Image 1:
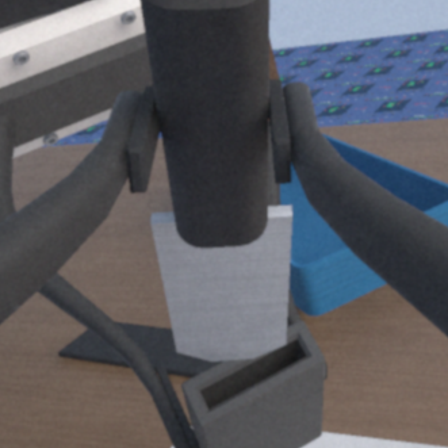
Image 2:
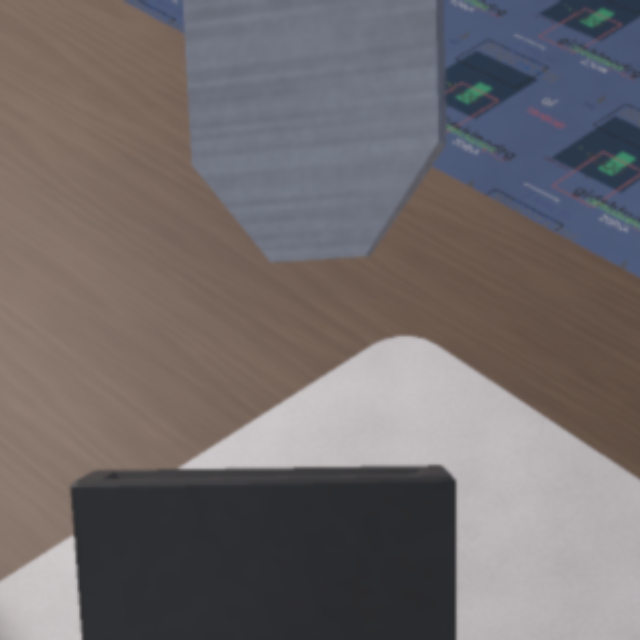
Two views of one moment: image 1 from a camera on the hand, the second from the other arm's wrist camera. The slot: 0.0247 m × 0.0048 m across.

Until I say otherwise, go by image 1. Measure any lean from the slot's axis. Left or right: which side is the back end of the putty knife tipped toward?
Right
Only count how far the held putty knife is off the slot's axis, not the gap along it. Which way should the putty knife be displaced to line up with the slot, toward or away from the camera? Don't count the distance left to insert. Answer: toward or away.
away
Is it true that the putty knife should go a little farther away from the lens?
Yes
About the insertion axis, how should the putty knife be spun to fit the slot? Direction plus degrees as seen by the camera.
CCW 24°
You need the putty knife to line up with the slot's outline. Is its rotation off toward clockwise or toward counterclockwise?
It's off toward clockwise.
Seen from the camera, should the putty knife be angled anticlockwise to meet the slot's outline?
Yes
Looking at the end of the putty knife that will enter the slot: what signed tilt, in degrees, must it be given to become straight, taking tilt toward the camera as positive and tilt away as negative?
2°
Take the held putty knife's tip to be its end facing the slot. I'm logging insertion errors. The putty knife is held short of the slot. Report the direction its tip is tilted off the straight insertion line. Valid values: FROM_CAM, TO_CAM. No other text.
FROM_CAM
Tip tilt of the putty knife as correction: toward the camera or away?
As correction, the tip should be tilted 2° toward the camera.
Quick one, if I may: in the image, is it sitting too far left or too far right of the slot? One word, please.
left
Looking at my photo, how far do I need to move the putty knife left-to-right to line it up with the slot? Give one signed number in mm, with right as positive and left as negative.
+4.2 mm
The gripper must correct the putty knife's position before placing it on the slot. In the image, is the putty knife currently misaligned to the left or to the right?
To the left
